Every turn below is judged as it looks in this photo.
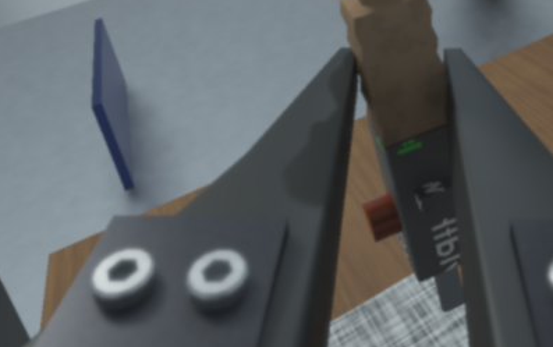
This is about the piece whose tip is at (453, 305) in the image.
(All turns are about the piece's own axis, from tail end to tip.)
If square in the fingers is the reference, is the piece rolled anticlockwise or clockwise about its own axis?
anticlockwise
